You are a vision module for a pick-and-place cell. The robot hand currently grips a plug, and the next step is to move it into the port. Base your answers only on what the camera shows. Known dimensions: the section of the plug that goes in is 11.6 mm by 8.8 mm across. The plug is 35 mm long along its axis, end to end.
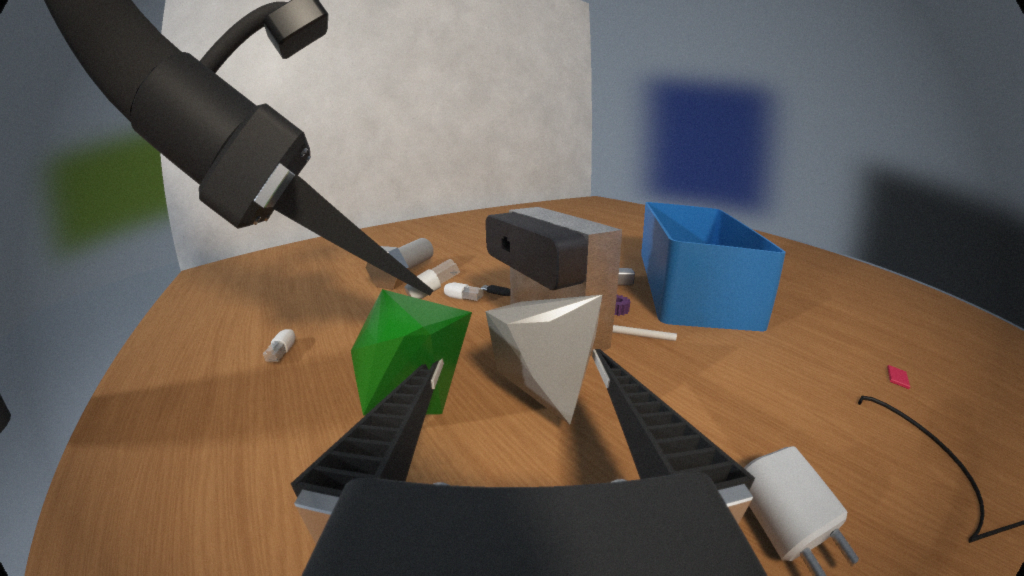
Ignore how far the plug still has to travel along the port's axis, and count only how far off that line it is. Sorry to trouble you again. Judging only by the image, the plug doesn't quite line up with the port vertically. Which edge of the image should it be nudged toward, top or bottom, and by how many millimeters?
Top, 8.2 mm
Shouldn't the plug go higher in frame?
Yes
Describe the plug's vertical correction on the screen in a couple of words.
Move it up
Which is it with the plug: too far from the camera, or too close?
Too far from the camera, 2.5 mm.
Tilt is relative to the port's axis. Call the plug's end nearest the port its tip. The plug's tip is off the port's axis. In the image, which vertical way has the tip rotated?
Up
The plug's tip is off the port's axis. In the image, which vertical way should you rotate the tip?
Down
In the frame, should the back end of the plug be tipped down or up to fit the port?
up
